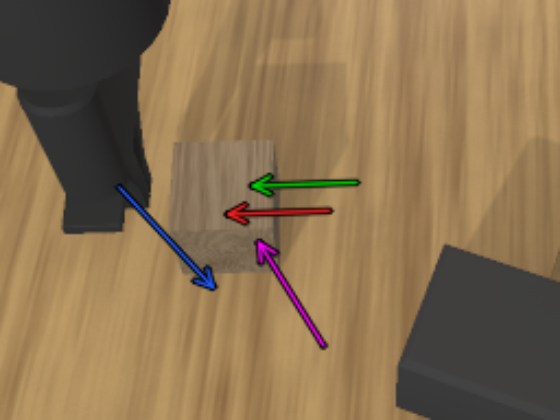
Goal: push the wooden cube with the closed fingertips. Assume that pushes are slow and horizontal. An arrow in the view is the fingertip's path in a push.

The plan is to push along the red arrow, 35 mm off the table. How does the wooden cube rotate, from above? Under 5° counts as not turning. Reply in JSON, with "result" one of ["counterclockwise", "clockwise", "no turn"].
{"result": "clockwise"}
